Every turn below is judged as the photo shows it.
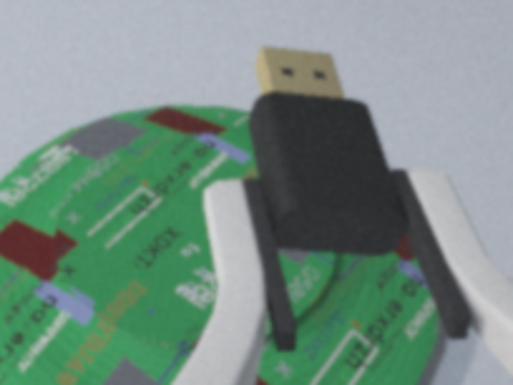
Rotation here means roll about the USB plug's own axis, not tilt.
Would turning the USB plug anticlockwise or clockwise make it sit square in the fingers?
Anticlockwise
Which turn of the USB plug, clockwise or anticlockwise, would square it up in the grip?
Anticlockwise
